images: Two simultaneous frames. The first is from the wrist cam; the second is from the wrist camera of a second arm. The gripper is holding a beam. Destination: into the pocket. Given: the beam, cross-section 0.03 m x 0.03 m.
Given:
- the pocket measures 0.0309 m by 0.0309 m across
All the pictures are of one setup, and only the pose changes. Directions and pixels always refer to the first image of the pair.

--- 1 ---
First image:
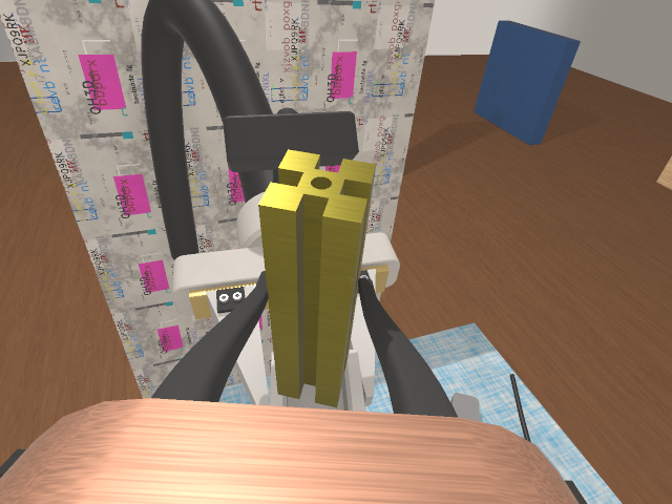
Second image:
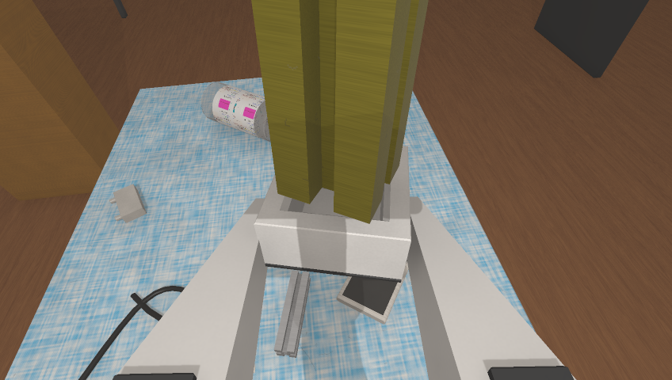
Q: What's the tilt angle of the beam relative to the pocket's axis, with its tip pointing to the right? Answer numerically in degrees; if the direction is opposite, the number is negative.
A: 0

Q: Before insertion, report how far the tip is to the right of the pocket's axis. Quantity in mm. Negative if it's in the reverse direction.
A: -1.7

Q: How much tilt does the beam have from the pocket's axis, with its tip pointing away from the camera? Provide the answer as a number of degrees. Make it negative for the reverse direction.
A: 2

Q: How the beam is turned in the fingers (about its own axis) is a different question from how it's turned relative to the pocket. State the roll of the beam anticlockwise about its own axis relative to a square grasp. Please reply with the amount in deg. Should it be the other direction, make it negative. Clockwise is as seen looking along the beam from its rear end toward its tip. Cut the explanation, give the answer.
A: -10
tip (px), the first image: (314, 373)
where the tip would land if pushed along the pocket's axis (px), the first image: (314, 379)
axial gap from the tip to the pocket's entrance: 6.0 mm

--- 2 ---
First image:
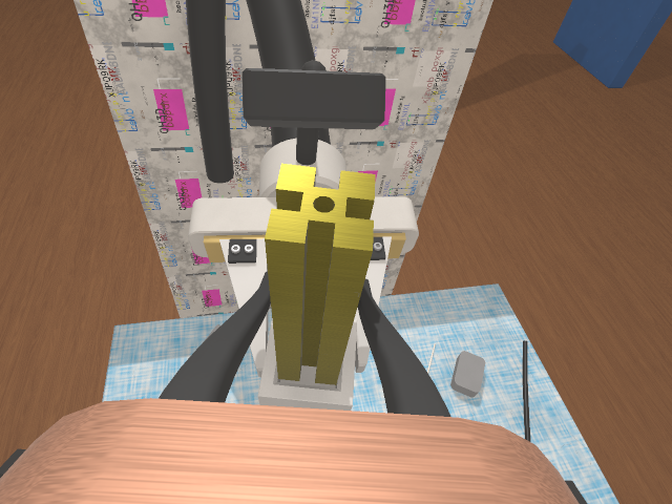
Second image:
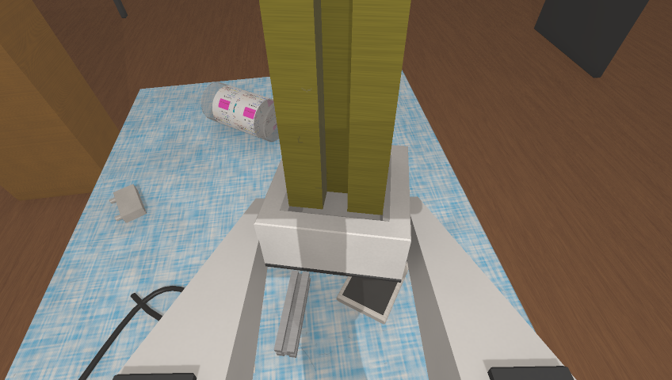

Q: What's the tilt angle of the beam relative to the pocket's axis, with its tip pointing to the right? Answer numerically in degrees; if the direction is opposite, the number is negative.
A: 0

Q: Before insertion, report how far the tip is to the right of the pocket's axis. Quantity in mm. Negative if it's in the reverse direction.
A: -0.1

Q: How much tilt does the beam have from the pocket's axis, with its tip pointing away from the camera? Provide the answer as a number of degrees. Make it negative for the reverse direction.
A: 0

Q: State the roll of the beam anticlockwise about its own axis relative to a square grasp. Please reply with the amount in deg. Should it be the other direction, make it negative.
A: -2
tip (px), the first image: (310, 354)
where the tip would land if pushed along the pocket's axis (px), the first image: (310, 354)
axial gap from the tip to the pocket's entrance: 0.3 mm
